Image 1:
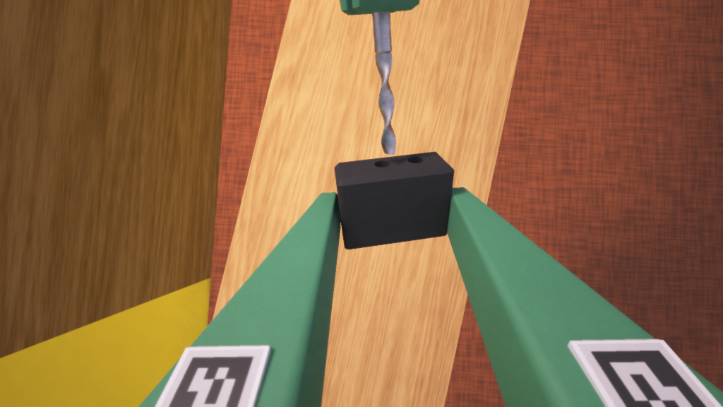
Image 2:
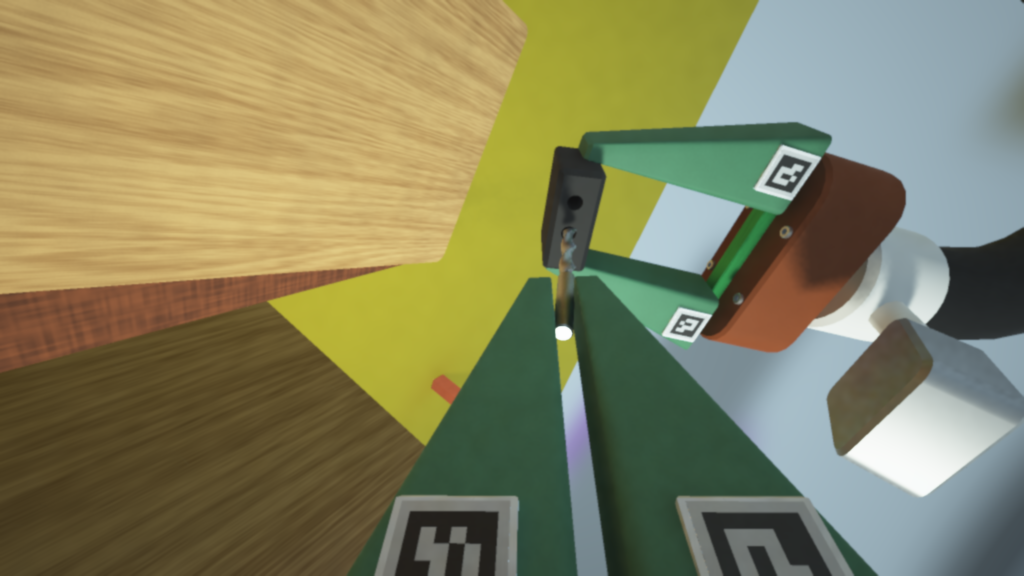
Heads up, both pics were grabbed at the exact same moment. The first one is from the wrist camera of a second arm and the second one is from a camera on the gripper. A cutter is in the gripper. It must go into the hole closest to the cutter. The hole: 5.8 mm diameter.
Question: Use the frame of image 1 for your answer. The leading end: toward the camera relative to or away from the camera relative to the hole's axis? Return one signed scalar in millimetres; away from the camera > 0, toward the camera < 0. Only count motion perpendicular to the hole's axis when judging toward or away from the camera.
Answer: 1.0
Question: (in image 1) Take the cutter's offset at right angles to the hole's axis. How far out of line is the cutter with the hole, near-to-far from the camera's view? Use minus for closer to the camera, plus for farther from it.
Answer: +1.0 mm
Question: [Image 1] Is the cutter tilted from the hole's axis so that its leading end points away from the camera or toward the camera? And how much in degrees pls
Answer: toward, 6°
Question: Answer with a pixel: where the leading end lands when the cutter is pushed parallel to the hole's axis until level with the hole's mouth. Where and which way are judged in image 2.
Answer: [568, 226]
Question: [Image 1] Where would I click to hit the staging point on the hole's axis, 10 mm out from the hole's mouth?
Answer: [381, 137]
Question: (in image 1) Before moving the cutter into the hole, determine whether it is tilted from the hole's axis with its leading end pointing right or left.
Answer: right
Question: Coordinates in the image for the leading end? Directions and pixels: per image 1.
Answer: [389, 153]
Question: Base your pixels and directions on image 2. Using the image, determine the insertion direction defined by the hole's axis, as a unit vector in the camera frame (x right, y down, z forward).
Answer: [0.03, -0.56, 0.83]
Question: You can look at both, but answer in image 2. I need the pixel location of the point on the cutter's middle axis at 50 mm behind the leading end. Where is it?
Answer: [564, 313]
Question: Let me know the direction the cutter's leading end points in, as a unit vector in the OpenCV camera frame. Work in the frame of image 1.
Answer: [0.10, 0.90, 0.43]
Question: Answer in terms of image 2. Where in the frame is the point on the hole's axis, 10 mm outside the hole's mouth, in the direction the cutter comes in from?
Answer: [570, 245]
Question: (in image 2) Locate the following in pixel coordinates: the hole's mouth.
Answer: [568, 233]
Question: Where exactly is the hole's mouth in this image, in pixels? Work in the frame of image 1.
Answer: [382, 163]
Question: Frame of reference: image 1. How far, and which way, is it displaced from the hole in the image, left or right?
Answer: 2.6 mm right
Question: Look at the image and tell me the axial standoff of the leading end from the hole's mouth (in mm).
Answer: 3.6 mm
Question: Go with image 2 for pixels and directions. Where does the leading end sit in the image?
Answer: [569, 231]
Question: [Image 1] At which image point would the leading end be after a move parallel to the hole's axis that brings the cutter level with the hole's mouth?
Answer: [389, 162]
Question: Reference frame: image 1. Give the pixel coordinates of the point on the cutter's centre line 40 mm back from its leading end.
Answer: [381, 23]
